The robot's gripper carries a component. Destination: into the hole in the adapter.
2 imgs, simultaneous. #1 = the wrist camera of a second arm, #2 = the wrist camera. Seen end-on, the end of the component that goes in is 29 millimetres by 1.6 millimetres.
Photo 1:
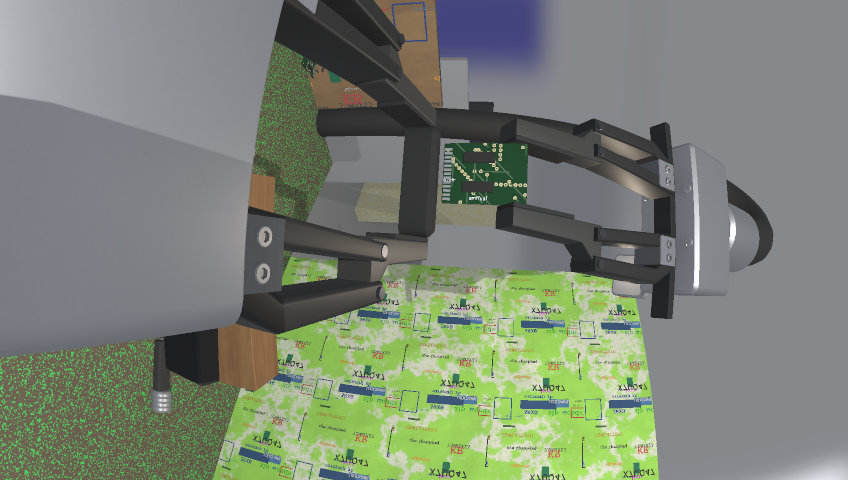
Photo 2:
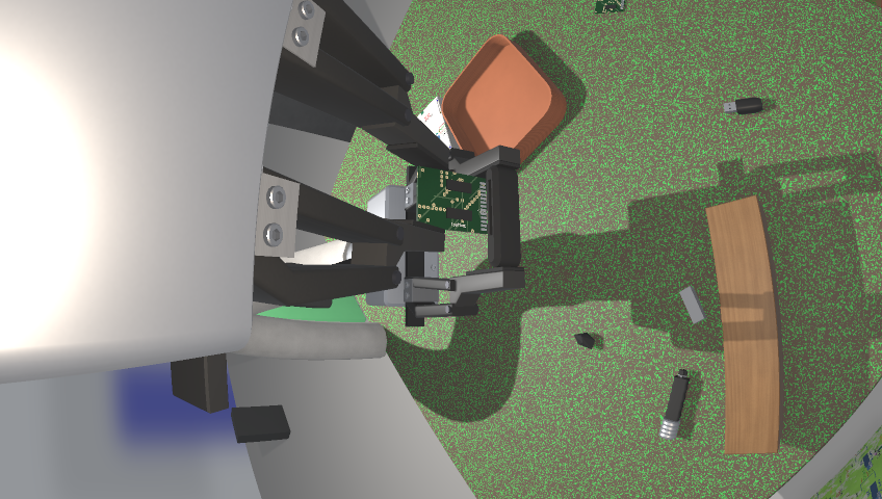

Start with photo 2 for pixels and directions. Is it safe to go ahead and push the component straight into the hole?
Yes. It's lined up and straight, so push it straight in.

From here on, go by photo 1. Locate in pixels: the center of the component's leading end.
(443, 173)

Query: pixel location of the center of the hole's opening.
(437, 172)

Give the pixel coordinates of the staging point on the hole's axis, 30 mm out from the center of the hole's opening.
(500, 174)

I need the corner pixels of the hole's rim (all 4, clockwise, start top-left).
(438, 142), (439, 143), (436, 203), (434, 203)

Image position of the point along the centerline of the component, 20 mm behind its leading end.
(485, 173)

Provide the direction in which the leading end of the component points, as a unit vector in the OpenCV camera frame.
[-0.96, -0.05, 0.29]

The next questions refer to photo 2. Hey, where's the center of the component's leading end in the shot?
(485, 206)

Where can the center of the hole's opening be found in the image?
(490, 206)

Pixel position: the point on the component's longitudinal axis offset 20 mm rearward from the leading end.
(453, 201)

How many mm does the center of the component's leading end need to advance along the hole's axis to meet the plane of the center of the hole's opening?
2.9 mm

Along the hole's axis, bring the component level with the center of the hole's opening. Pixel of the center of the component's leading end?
(490, 206)

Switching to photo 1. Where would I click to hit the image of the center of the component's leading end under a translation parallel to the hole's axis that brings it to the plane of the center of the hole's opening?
(437, 173)
